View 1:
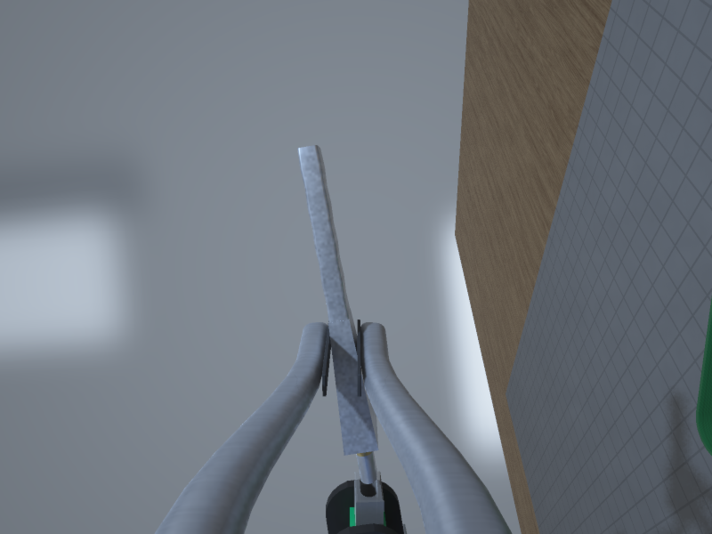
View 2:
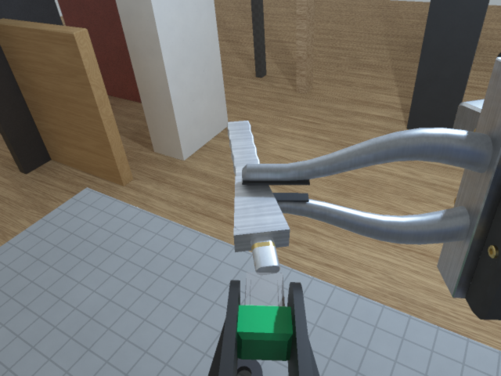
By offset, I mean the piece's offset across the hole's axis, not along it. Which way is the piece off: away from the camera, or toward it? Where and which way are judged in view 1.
toward

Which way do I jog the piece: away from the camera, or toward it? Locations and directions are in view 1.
away

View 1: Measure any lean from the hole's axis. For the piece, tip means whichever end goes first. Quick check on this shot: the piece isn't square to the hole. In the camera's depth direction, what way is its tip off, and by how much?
Toward the camera, 8.8°

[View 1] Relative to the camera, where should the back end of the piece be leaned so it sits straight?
Toward the camera

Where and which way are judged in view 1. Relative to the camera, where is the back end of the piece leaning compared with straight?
Away from the camera

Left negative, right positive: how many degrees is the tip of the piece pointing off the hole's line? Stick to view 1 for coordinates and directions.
9.9°

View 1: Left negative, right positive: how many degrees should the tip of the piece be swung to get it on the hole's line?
-9.9°
